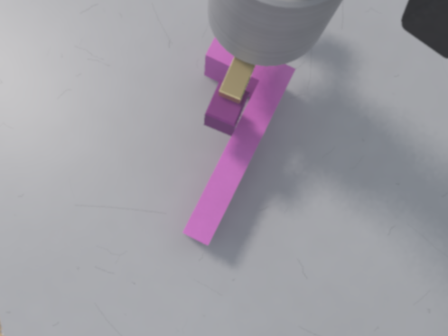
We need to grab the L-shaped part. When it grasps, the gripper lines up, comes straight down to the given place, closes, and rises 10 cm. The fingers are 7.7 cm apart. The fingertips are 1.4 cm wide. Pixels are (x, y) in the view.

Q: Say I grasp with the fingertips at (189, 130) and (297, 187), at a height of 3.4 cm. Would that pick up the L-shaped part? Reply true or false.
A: false
